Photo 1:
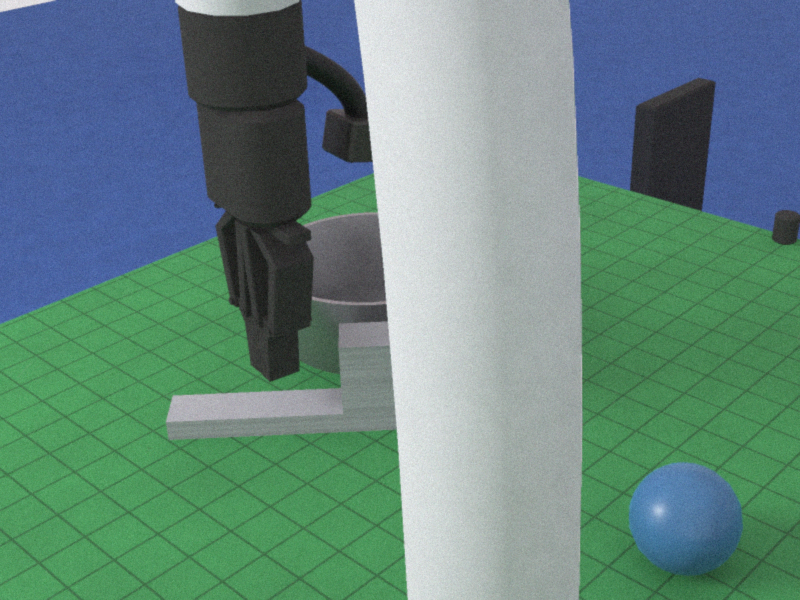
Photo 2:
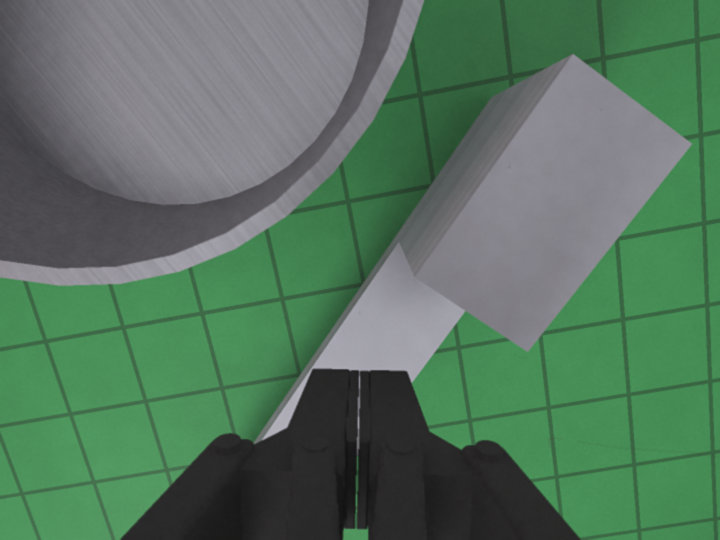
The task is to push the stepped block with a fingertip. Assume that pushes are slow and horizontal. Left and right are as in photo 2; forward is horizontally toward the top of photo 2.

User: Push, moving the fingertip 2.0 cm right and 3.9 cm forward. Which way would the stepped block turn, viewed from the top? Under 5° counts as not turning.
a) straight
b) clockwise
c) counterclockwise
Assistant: a

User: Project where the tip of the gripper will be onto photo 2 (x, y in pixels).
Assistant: (444, 256)
